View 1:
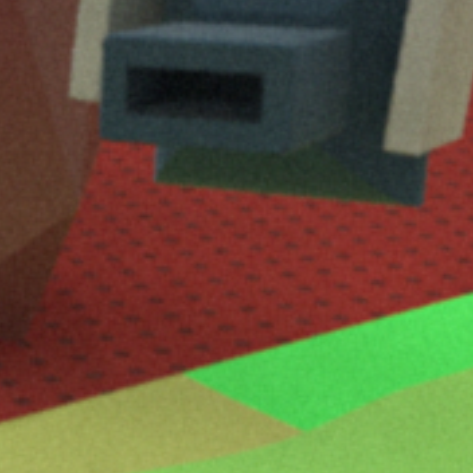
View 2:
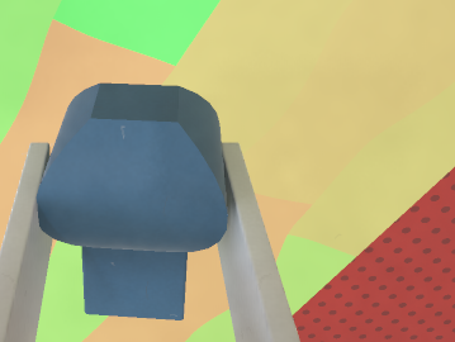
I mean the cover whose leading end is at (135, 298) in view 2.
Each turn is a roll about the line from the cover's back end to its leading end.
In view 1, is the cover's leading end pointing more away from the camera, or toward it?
Toward

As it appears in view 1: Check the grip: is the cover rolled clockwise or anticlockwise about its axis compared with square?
Anticlockwise
